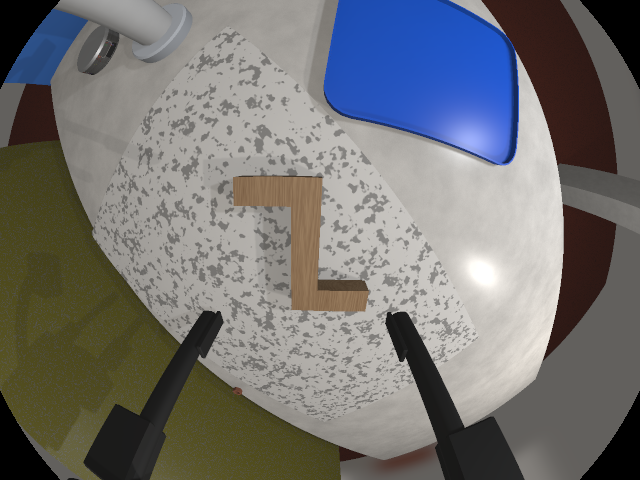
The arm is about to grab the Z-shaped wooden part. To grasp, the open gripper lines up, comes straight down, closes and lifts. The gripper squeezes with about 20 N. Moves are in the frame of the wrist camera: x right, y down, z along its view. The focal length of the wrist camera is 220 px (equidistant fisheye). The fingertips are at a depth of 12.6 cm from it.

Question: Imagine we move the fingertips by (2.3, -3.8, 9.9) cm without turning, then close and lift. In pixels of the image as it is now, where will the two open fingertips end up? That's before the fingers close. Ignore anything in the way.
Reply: (282, 250) and (380, 249)

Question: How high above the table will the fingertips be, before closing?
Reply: 1.6 cm

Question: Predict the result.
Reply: It's held firmly, and lifts cleanly.
